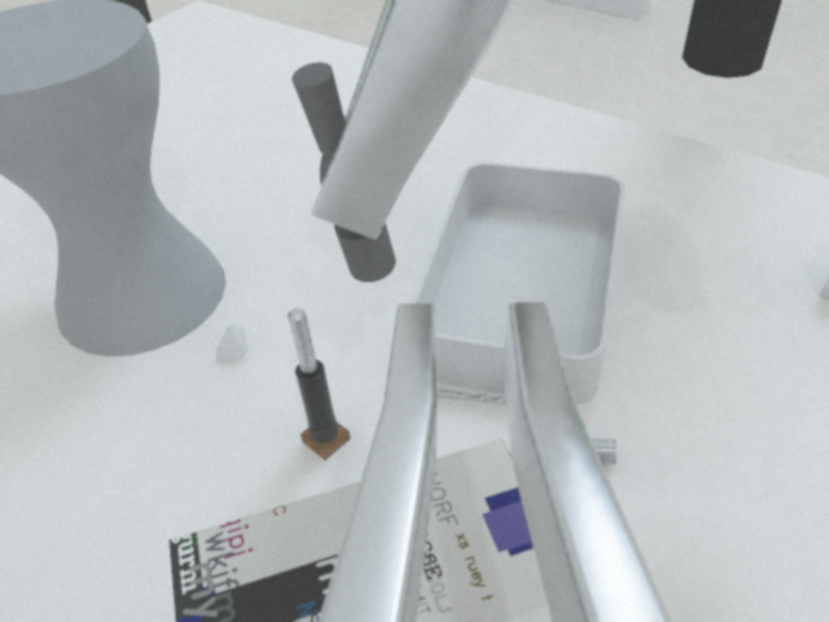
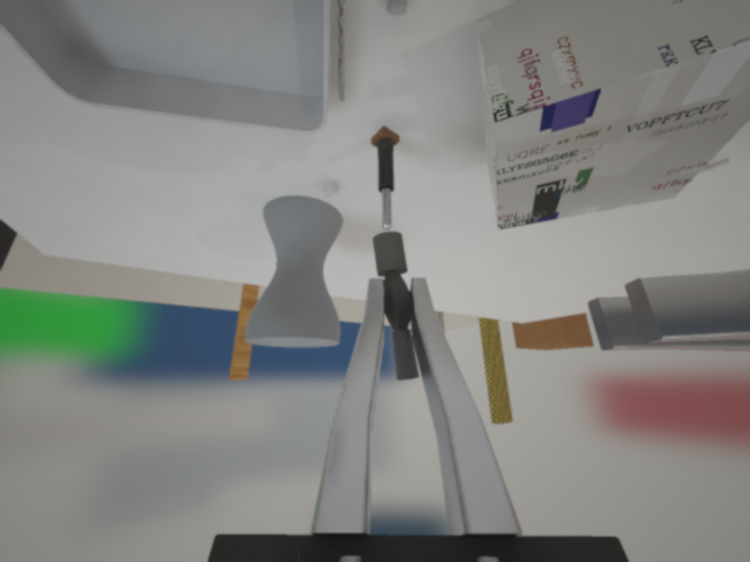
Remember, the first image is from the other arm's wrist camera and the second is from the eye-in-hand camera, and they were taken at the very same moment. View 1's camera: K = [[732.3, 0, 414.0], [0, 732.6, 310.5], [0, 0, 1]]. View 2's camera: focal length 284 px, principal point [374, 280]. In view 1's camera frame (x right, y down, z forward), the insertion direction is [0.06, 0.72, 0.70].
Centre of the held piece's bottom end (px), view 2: [387, 237]
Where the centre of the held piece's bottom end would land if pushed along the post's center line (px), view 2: [386, 203]
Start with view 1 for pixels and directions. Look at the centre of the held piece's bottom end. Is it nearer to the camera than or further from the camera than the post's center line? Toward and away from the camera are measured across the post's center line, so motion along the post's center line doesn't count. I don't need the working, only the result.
Nearer
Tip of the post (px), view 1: [295, 311]
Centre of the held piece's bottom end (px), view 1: [372, 264]
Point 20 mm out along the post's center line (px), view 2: [387, 255]
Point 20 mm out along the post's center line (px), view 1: [286, 271]
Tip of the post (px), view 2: [387, 228]
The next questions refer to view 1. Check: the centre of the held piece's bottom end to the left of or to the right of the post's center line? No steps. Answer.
Right
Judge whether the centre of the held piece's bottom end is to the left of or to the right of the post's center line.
Right
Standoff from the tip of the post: 22.5 mm
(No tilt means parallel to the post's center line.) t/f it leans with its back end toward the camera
true
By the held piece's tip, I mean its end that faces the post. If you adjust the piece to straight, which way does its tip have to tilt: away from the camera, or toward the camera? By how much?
Toward the camera, 5 degrees
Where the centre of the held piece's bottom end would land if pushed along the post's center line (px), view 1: [378, 310]
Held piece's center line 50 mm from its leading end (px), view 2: [400, 325]
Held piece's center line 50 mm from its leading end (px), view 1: [337, 152]
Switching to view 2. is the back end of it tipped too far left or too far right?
right
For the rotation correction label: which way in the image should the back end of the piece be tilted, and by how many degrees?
Left, 7°
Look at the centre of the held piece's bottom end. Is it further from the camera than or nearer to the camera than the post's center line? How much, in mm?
Nearer, 31.2 mm
